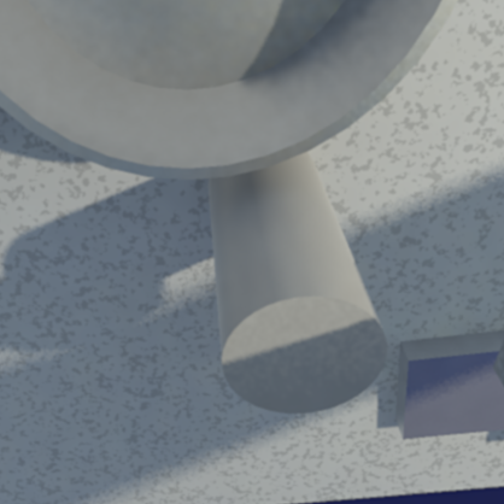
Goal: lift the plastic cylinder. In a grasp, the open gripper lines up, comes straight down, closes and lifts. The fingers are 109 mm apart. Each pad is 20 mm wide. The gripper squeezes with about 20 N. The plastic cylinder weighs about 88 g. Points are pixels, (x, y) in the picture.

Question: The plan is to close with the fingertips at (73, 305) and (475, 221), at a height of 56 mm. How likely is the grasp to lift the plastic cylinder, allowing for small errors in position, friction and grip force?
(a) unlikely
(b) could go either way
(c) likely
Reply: c
